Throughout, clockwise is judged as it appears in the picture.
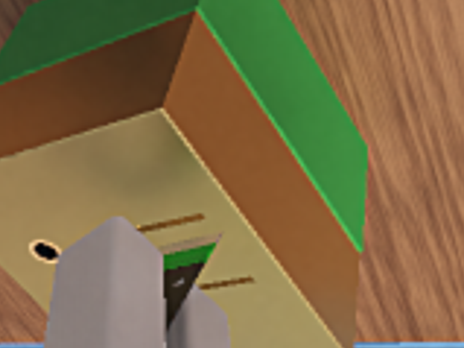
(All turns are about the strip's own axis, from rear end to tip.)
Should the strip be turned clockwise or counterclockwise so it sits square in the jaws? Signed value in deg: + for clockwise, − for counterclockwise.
-5.8
